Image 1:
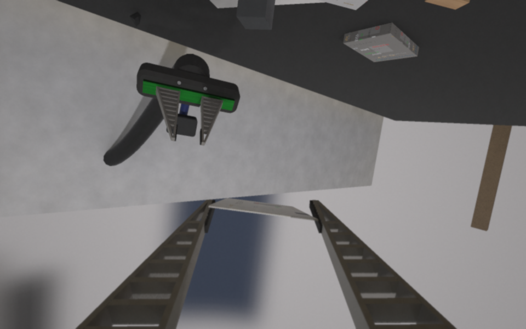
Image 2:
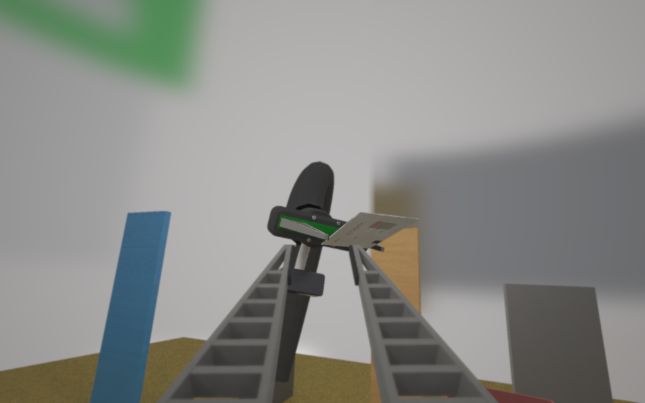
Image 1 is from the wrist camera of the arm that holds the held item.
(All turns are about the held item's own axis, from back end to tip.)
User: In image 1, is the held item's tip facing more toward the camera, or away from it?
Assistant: Away
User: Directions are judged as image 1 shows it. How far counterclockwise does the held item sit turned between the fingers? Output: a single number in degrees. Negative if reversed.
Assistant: -7
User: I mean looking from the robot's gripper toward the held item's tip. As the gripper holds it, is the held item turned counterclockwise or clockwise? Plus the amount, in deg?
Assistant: 7° clockwise
